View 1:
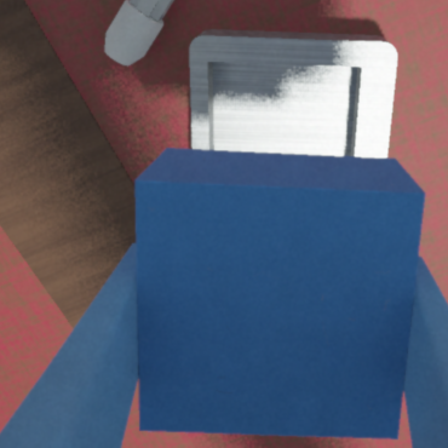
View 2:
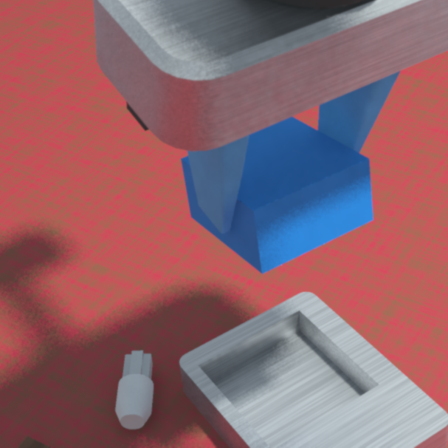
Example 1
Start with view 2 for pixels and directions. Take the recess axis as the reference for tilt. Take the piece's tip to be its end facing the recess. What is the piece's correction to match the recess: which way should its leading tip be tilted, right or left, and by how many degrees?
Left, 4 degrees

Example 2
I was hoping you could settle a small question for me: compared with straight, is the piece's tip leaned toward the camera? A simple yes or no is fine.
Yes

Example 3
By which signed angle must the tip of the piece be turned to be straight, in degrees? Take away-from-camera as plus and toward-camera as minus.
+6°
